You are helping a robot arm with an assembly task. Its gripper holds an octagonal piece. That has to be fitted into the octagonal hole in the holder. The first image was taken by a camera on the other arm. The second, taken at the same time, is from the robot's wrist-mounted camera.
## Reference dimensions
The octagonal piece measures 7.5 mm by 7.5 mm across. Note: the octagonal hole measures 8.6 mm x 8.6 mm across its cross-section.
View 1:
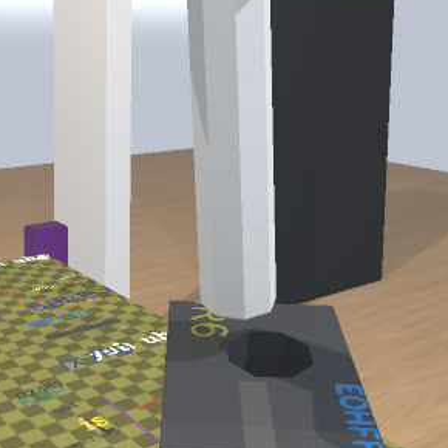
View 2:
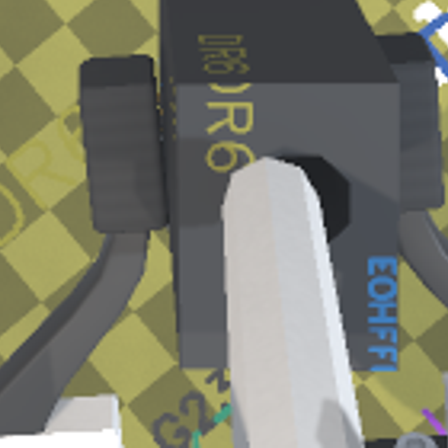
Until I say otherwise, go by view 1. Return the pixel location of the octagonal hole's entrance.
[269, 353]

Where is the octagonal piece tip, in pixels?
[238, 303]

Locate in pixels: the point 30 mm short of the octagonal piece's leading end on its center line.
[229, 24]

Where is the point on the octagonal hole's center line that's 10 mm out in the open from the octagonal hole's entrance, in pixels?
[272, 265]

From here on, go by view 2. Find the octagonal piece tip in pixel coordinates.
[270, 200]

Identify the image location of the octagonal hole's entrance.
[301, 203]

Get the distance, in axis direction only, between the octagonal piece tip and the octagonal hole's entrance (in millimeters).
4 mm

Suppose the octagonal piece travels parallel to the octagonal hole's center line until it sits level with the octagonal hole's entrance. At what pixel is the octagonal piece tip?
[265, 178]

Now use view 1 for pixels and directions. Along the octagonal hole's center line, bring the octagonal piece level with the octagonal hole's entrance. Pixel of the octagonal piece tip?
[237, 340]

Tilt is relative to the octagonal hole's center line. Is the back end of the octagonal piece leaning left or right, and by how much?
Left, 3°

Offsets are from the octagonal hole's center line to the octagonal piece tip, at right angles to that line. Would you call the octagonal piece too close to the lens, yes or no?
No

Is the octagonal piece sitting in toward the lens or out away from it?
out
